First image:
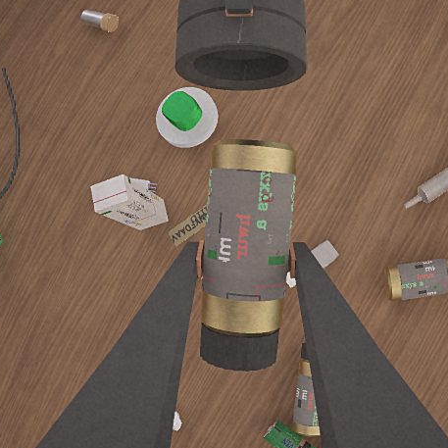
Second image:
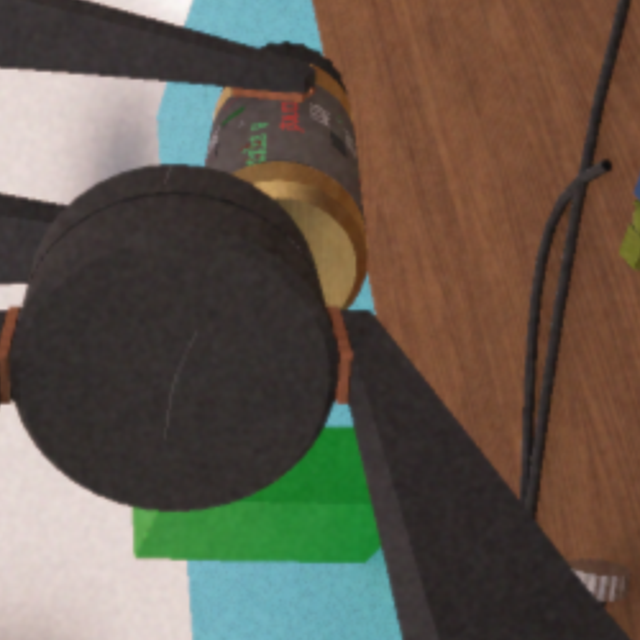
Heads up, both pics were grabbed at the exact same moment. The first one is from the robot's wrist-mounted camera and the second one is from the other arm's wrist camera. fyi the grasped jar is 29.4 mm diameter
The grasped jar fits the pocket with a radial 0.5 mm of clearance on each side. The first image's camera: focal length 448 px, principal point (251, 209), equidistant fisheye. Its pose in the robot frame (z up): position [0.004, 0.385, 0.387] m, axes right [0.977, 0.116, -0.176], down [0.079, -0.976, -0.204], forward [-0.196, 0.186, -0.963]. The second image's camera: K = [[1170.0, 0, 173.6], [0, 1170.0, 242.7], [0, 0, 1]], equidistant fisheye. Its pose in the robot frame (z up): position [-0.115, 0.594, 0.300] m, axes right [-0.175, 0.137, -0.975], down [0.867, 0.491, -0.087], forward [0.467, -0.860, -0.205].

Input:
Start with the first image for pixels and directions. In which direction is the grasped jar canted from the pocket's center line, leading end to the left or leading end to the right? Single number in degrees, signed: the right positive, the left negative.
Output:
4.5
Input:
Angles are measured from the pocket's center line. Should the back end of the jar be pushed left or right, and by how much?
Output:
Right, 4.5°
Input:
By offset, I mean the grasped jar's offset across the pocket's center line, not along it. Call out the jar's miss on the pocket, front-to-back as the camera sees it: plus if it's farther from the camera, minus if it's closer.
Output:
+17 mm
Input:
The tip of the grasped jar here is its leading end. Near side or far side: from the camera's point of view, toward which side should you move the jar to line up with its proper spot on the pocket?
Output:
Near side
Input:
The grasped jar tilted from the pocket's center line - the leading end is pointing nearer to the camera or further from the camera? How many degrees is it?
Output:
Nearer, 5.7 degrees
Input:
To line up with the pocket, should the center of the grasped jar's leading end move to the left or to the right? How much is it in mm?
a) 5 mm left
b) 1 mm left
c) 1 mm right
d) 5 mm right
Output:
a
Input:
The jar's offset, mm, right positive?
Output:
5 mm
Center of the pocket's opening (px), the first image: (241, 70)
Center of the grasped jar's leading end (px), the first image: (255, 144)
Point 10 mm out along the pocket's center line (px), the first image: (240, 100)
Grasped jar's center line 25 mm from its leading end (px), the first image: (249, 216)
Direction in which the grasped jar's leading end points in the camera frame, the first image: [0.08, -1.00, -0.05]
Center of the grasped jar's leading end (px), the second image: (277, 268)
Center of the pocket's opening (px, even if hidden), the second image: (174, 300)
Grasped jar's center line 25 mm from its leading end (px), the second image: (280, 201)
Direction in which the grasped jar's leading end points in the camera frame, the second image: [-0.10, 0.47, -0.88]
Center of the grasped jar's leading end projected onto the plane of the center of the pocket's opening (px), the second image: (289, 326)
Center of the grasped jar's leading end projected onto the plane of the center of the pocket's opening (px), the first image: (255, 87)
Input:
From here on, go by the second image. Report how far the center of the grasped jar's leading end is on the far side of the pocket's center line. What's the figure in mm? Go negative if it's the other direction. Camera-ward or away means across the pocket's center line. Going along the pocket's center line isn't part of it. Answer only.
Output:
6
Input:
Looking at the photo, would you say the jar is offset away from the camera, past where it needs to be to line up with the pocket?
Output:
Yes
